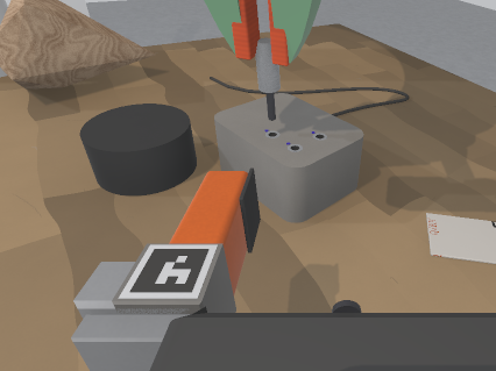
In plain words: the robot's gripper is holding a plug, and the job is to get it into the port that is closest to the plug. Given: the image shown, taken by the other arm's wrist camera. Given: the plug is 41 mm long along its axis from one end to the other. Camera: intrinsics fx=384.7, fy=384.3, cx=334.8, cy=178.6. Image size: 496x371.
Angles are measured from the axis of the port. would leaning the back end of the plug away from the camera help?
yes
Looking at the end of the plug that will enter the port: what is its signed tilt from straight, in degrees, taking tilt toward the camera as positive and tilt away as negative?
-4°
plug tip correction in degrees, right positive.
-2
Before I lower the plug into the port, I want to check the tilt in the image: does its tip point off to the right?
Yes
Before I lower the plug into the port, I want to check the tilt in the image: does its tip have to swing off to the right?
No
